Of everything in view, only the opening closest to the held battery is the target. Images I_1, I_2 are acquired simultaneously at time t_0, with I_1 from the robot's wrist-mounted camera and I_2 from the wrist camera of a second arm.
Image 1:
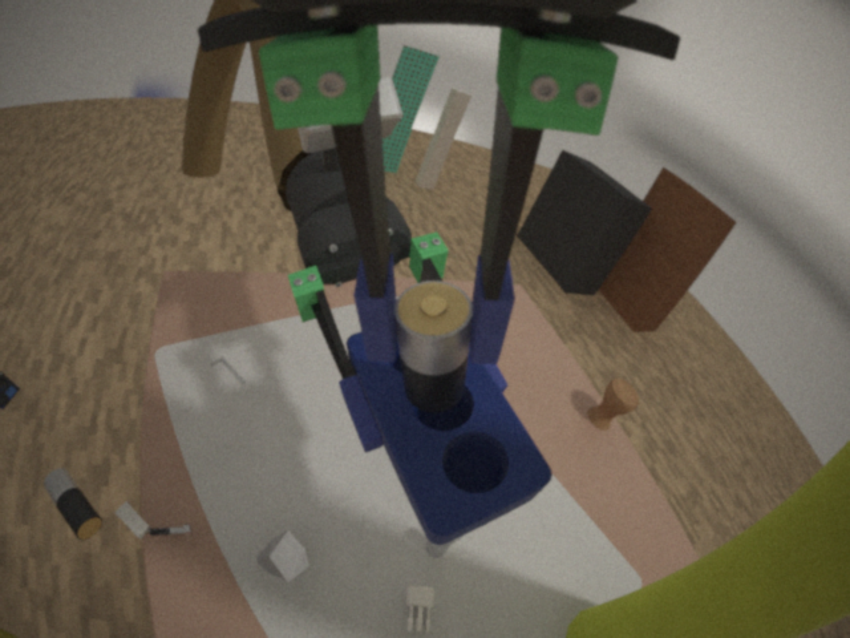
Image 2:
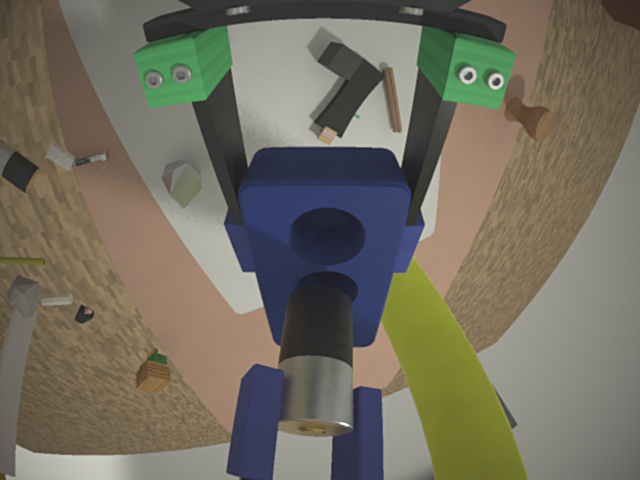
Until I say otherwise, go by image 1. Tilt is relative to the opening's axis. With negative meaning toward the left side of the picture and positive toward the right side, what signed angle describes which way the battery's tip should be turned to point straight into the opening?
-3°

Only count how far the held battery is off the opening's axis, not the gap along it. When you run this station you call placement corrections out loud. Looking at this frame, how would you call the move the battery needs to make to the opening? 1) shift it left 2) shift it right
2

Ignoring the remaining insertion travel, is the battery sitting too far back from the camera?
Yes.
